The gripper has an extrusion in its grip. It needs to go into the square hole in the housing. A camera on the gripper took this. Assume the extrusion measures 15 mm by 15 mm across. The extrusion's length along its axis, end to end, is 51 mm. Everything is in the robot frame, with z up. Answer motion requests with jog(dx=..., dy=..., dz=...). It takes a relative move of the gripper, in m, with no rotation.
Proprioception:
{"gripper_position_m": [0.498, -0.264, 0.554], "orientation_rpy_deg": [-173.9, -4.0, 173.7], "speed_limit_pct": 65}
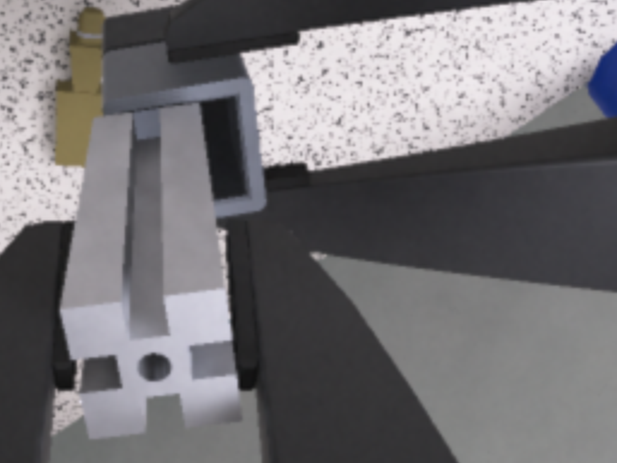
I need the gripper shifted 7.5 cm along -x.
jog(dx=-0.075, dy=0.000, dz=0.000)

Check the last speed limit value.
65%
